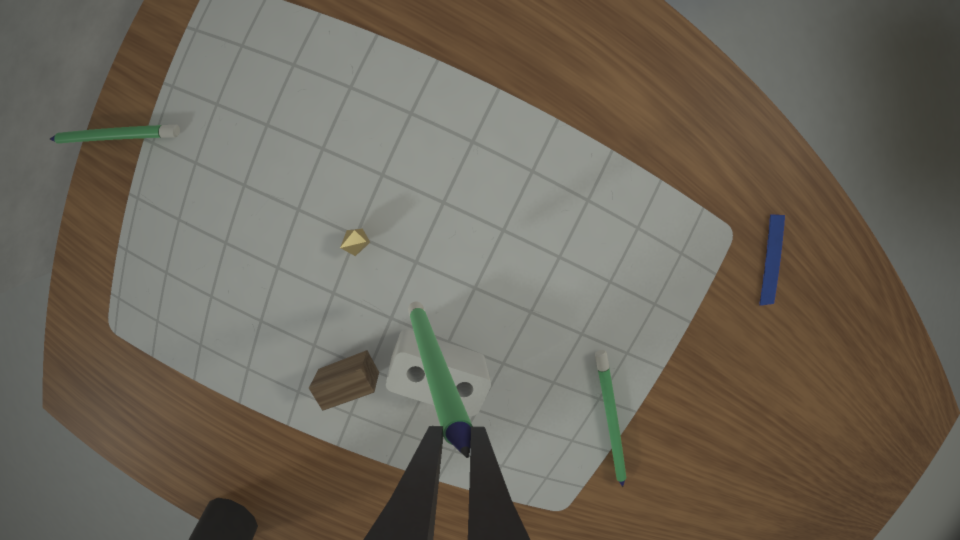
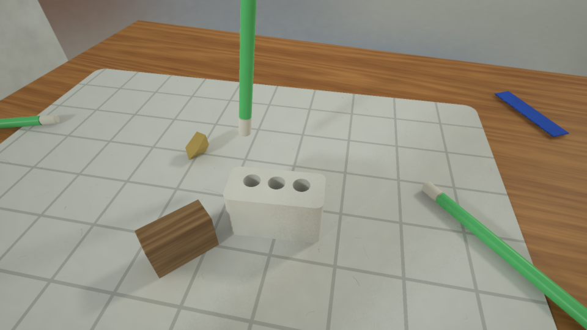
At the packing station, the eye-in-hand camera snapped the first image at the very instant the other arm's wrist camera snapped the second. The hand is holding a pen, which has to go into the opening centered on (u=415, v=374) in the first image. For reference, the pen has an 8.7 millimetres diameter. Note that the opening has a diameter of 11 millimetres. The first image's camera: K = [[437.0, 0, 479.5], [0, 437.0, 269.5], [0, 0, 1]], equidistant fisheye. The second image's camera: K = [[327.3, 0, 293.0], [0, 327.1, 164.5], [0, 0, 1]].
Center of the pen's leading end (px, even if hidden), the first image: (415, 308)
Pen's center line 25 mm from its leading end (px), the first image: (420, 322)
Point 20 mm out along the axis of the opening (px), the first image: (414, 391)
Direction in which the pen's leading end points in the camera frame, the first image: [-0.23, -0.18, 0.96]
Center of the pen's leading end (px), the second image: (244, 133)
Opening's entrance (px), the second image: (251, 180)
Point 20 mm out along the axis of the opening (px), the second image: (248, 157)
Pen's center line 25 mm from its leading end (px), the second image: (245, 102)
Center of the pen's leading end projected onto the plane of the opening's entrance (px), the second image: (245, 137)
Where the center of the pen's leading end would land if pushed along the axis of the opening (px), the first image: (416, 306)
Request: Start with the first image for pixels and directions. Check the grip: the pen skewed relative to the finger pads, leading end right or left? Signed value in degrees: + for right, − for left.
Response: -13
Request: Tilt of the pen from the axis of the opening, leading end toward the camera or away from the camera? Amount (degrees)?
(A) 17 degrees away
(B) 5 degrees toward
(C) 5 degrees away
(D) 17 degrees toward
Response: C
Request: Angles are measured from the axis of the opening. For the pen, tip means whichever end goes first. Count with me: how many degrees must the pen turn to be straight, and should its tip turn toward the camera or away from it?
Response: 5 degrees, toward the camera.
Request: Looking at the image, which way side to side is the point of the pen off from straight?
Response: Left
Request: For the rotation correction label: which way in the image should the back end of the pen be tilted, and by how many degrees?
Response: Left, 7°
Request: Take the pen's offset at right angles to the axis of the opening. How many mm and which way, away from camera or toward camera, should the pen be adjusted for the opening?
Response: 43.0 mm away from the camera.
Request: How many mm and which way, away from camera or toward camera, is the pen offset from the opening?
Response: 43.0 mm toward the camera.
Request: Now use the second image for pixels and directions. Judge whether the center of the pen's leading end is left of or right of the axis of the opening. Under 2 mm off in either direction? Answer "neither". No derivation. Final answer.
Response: neither
